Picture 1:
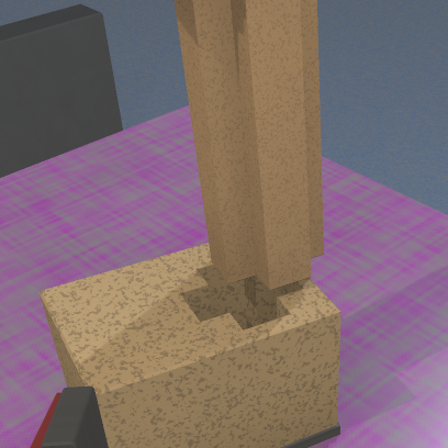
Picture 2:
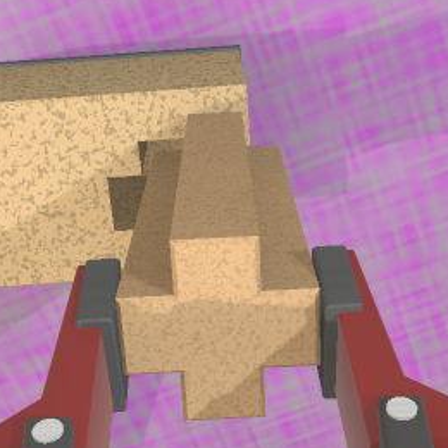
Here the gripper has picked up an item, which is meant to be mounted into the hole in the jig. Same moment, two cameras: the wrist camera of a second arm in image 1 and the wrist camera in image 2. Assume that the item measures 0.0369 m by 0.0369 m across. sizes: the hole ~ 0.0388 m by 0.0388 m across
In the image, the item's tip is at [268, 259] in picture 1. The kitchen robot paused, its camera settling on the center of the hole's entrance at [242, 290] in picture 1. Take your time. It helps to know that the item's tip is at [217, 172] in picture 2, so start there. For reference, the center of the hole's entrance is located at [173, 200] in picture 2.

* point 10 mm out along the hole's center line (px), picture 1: [240, 266]
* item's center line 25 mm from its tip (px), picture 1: [262, 195]
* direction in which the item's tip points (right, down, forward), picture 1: [0.03, 0.74, 0.68]
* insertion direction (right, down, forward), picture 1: [-0.01, 0.72, 0.70]
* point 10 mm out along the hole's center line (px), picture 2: [172, 211]
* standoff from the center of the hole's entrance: 3.0 mm
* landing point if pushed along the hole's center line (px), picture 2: [217, 169]
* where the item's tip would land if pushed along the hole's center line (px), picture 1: [268, 266]
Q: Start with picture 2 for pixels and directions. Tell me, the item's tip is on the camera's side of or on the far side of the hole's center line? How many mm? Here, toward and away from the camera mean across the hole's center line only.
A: 9.9 mm to the camera's side
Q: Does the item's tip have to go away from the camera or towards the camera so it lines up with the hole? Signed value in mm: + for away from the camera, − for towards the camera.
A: +9.9
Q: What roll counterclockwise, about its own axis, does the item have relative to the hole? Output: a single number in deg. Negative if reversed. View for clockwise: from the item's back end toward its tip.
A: -1
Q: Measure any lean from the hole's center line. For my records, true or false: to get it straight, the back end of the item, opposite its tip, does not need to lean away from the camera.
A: False
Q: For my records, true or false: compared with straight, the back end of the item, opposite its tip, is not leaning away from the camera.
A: True
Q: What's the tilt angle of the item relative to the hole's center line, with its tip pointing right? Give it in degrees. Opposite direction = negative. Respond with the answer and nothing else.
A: +1
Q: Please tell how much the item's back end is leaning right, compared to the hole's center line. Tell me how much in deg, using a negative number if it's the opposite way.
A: -1
